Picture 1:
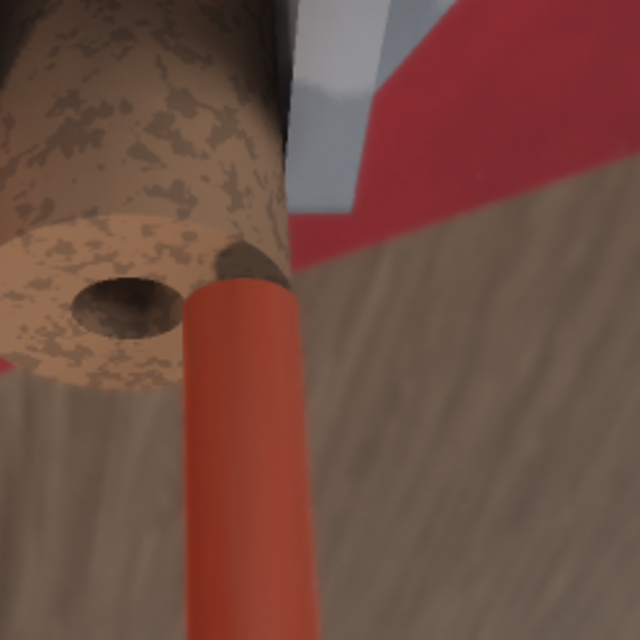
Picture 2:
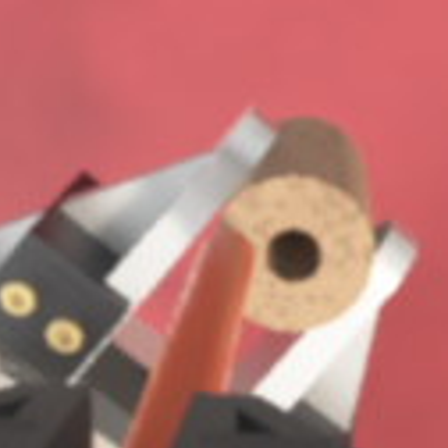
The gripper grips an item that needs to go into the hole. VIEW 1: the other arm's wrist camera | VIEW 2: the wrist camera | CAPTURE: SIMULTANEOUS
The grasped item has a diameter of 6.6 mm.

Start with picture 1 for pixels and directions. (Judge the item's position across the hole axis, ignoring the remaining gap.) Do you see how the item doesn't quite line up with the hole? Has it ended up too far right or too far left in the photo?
It's ended up too far right.
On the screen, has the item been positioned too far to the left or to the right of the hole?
It has been positioned too far to the right.
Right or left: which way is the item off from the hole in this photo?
It's off to the right.
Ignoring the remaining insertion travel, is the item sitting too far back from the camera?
No.
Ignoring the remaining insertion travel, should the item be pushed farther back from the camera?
Yes.
